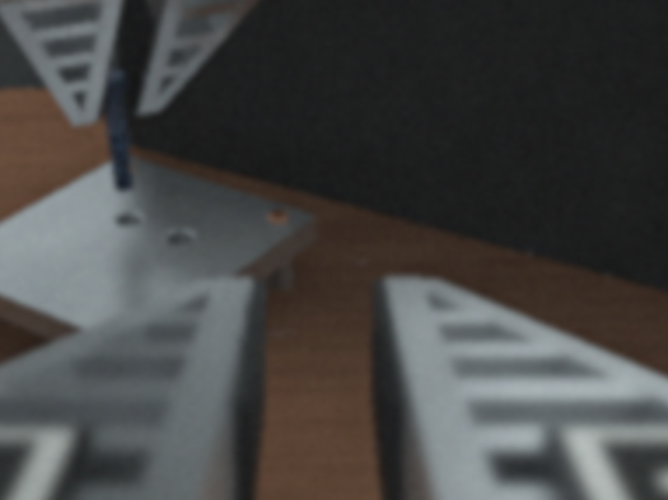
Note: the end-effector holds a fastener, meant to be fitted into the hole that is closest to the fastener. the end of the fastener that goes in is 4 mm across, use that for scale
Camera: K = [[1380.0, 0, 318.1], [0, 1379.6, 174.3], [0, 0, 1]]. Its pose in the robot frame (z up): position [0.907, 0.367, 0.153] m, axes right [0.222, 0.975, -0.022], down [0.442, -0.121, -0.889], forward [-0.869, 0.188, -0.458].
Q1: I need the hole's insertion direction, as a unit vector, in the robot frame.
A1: [0.00, 0.00, -1.00]

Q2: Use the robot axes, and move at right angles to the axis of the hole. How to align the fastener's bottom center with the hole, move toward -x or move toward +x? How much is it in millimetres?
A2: -x, 0.9 mm

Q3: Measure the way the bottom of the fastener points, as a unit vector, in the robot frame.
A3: [-0.01, 0.03, -1.00]

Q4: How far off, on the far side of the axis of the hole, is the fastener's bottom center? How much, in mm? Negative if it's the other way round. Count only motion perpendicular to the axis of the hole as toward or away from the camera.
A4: -0.9

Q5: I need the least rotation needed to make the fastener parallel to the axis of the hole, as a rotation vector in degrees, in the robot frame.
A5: [-2, 0, 0]
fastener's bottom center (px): x=124, y=187
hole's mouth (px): x=128, y=218
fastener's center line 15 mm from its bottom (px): x=115, y=120
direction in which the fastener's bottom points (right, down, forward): [0.05, 0.88, 0.47]
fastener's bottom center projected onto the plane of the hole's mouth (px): x=127, y=221
